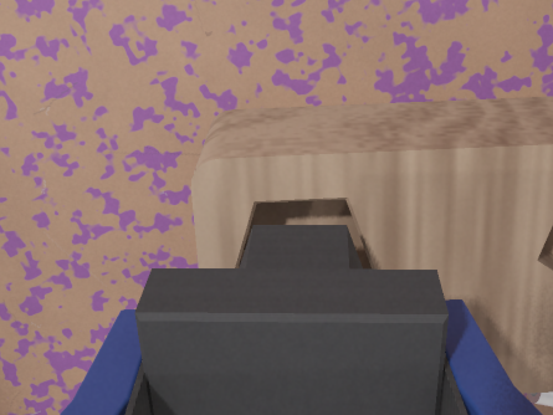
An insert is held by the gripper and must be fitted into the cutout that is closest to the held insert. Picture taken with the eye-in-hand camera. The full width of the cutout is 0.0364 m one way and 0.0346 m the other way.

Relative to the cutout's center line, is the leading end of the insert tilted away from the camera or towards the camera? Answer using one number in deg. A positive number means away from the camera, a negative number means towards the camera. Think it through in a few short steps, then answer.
If it were straight, the insert would be seen about 32° from end-on
It's seen about 38° from end-on
Its tail end leans 38 - 32 = 6° away from the camera, so its leading end points towards the camera
Answer: -6
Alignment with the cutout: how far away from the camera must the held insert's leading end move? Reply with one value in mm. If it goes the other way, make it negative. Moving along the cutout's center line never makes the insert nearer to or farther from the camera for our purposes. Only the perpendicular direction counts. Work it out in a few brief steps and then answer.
Leading end at (301,277), cutout at (303,256)
Gap along the axis ≈ 8.3 mm
Pushed straight in, it lands at (300,259)
Its miss has a component of 2.6 px away from the camera
Scale that way ≈ 3.42 px/mm
Offset = 2.6 / 3.42 = 0.8 mm
Answer: -0.8
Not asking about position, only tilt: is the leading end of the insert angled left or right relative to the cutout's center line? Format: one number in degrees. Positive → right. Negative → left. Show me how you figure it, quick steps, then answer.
Leading end at (301,277)
30 mm back along its center line: (296,370)
If it were straight, that would be at (304,357)
The difference has a component of 9.2 px left
At about 4.93 px/mm, that's 9.2 / 4.93 = 1.9 mm
Its tail end leans asin(1.9 / 30) = 4° that way, so its leading end points right
Answer: +4
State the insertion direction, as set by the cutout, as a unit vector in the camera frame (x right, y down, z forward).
[-0.03, -0.30, 0.95]
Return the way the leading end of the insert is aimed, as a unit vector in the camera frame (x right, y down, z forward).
[0.03, -0.41, 0.91]
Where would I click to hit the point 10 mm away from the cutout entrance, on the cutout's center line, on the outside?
(304,277)
